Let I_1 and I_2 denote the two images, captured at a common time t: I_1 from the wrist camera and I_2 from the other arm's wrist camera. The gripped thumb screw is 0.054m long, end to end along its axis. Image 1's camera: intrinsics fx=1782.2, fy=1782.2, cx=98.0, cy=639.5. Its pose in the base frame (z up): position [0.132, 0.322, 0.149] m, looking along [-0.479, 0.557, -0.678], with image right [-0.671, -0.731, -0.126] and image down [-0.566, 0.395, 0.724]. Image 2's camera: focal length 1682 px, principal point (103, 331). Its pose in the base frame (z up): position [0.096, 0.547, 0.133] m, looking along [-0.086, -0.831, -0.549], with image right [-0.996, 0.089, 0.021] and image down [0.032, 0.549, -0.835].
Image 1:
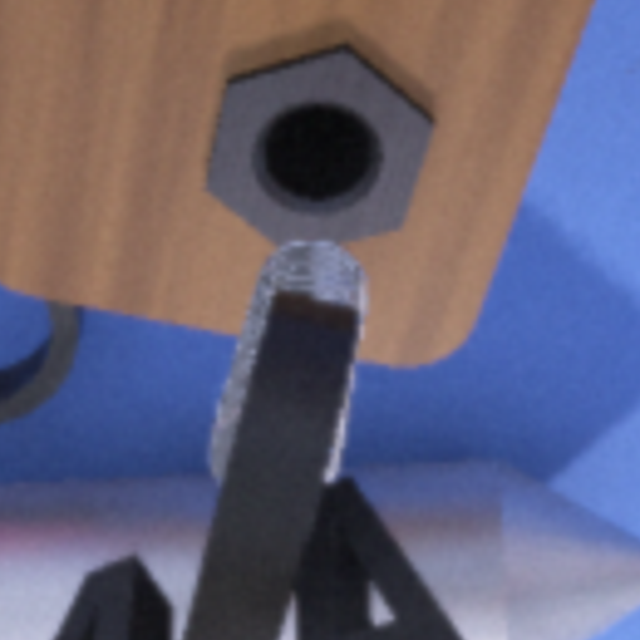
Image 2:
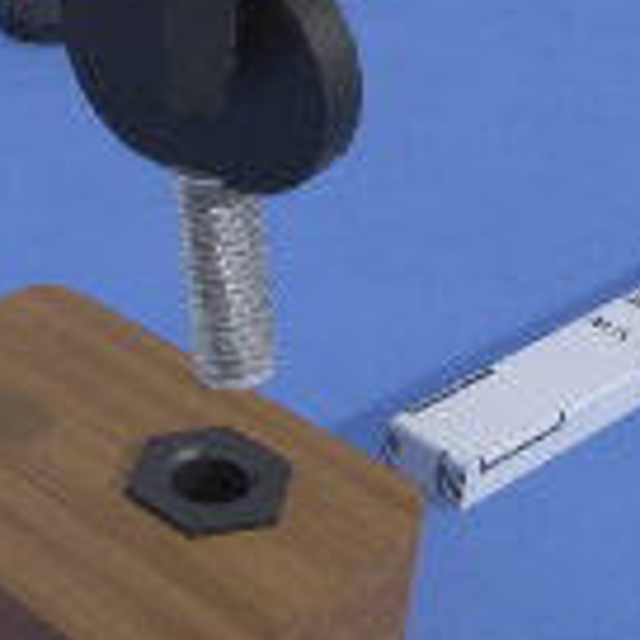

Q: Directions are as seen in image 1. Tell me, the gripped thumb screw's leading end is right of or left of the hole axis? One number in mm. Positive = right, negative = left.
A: 0.5
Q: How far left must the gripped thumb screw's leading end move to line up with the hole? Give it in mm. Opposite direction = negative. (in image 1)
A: 0.5
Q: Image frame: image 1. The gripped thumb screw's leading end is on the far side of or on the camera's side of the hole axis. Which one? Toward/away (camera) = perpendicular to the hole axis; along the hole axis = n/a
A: Far side
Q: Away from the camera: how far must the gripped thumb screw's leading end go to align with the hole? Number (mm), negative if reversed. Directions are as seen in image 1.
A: -2.3
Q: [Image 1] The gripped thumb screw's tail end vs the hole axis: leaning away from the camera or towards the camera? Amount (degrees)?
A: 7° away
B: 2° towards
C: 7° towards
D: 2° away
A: C
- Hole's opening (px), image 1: (317, 159)
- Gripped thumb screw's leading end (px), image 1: (312, 287)
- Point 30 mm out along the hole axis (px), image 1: (301, 358)
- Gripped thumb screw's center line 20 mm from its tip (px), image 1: (284, 407)
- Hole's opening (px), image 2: (210, 474)
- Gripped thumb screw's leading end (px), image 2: (236, 368)
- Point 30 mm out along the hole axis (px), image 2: (224, 270)
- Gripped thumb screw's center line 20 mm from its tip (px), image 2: (221, 222)
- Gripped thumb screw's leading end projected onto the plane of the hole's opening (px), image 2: (227, 479)
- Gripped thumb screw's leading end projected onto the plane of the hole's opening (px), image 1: (320, 180)
